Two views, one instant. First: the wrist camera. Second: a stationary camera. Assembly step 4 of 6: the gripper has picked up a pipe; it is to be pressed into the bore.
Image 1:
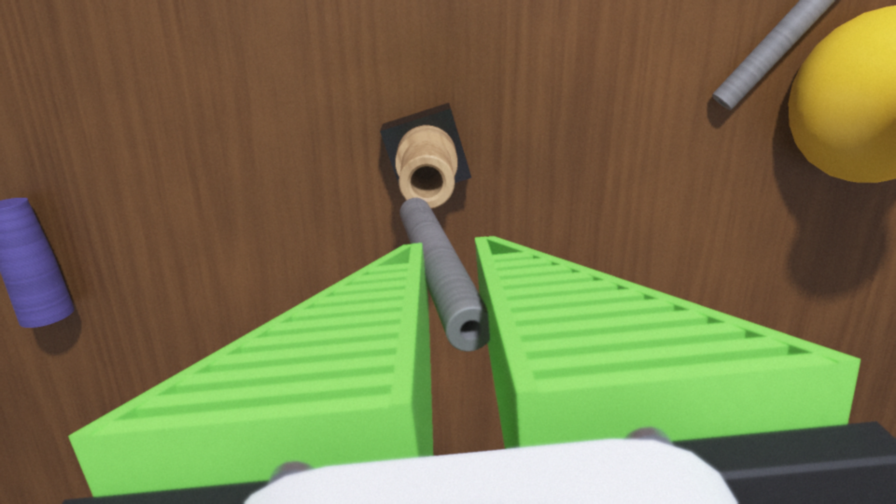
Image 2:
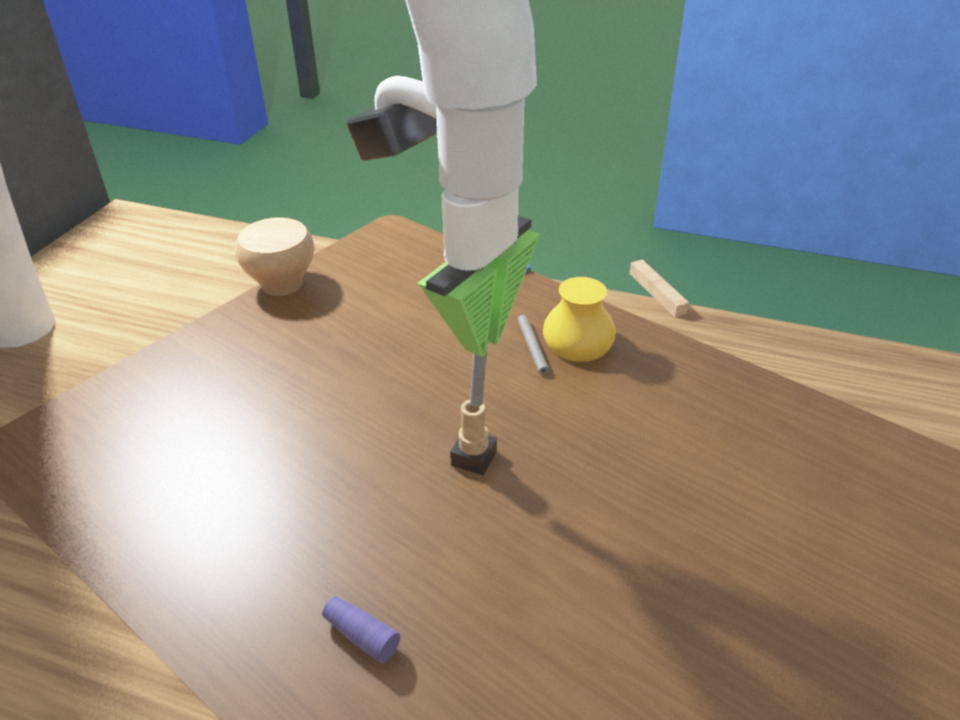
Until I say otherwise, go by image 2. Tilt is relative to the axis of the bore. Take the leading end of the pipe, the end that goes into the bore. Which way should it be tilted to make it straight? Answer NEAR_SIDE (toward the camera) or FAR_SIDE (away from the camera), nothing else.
FAR_SIDE

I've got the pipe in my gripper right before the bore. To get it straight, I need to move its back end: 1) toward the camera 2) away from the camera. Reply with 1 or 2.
1

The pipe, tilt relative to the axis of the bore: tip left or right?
Left

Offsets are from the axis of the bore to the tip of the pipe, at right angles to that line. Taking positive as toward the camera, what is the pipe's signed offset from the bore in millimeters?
+6 mm

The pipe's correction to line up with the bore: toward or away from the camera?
Away

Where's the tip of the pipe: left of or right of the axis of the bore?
Right
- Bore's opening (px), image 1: (426, 183)
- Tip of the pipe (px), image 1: (415, 212)
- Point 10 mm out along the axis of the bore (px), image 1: (426, 193)
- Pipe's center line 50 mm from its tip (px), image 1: (450, 286)
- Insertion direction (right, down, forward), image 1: [-0.03, -0.38, 0.92]
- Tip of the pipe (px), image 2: (476, 403)
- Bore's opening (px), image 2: (472, 407)
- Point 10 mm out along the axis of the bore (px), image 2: (472, 395)
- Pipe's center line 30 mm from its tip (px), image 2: (479, 363)
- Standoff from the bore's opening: 9 mm
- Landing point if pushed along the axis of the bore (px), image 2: (476, 413)
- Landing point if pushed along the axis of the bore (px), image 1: (415, 202)

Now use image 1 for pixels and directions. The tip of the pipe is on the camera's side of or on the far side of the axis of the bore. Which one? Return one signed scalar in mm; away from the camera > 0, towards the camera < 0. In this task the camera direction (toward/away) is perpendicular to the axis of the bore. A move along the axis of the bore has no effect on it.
6

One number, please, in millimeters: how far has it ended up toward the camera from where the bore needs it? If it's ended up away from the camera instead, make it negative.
-6 mm
